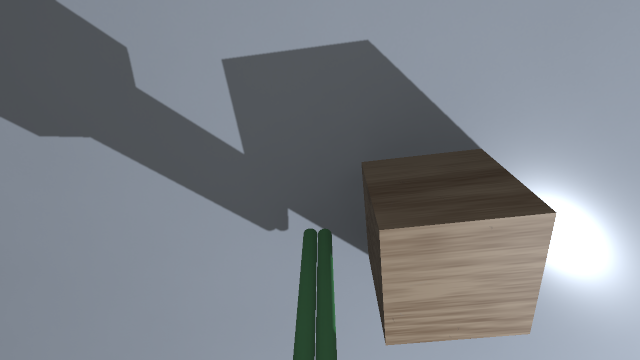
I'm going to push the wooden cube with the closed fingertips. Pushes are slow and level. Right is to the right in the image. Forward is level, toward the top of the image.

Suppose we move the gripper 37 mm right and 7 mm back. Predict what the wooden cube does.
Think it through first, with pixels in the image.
The push goes from (317, 253) to (420, 268).
In the image, it goes mostly right.
The center of mass is at (437, 239). Projected to the push's height, it's at (431, 227).
The push's line passes below the center of mass.
Pushing right, below the center of mass, turns it counterclockwise.
Answer: It slides, and turns counterclockwise by about 25° (seen from above).
